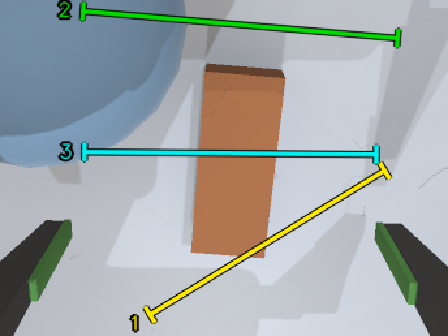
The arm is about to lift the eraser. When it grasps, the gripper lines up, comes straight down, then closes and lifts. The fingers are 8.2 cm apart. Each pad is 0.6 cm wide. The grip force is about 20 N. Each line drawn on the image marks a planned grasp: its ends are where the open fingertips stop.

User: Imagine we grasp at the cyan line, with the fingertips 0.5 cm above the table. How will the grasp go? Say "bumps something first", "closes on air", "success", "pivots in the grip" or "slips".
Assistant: success
